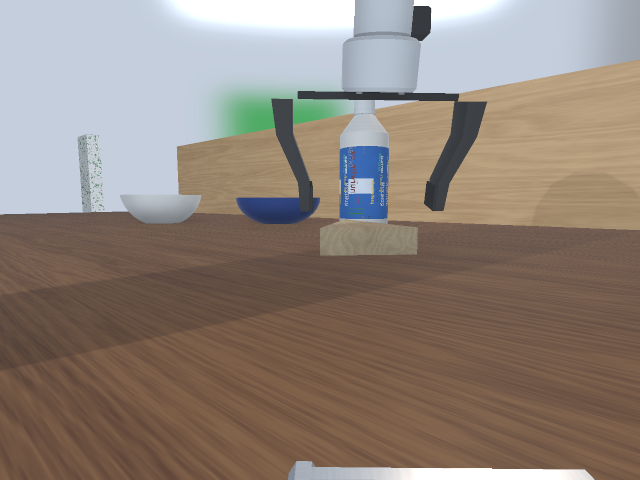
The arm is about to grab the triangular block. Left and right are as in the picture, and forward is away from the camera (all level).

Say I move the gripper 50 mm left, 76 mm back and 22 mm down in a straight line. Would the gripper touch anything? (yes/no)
yes
